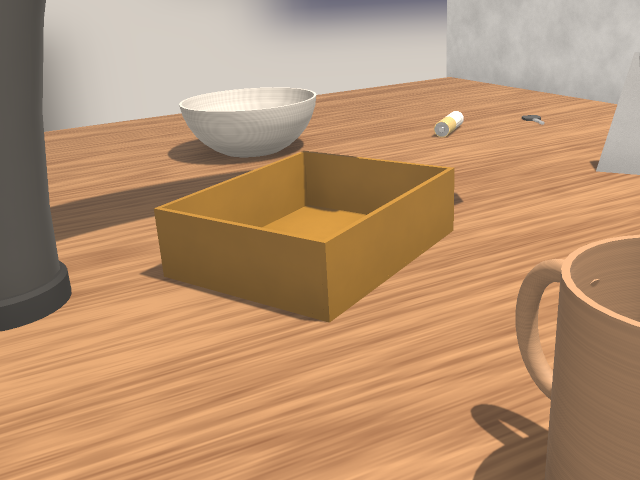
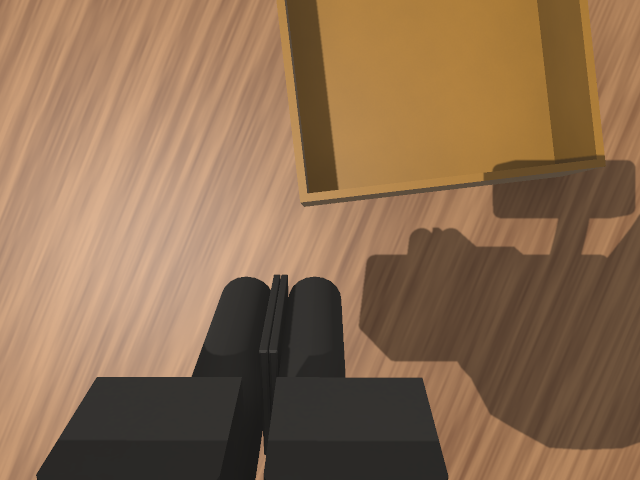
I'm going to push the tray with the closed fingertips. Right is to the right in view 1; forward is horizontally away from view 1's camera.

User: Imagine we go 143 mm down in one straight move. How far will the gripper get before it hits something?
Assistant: All the way
